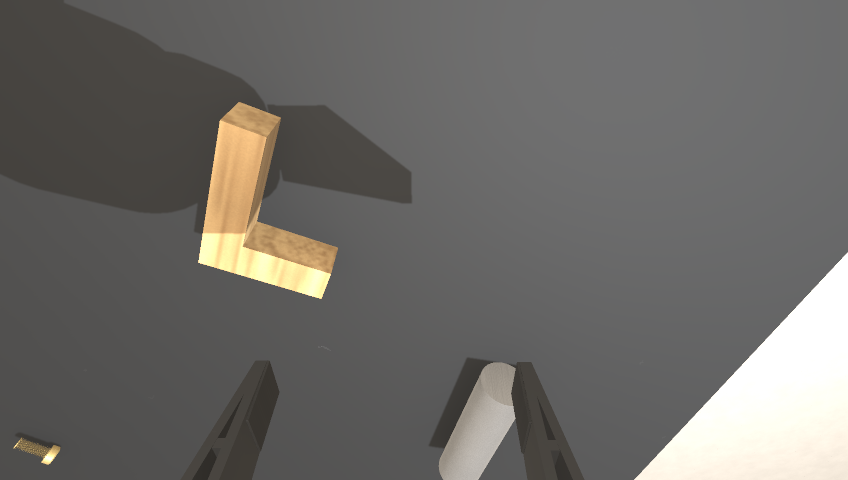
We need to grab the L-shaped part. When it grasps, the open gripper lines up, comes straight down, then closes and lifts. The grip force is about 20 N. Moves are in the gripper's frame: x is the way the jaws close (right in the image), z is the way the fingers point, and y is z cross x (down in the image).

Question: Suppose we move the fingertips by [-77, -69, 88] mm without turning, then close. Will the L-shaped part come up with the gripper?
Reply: No.

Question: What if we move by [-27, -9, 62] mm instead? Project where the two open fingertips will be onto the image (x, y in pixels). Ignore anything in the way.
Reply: [246, 235] and [425, 236]

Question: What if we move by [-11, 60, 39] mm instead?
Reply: [300, 388] and [459, 389]
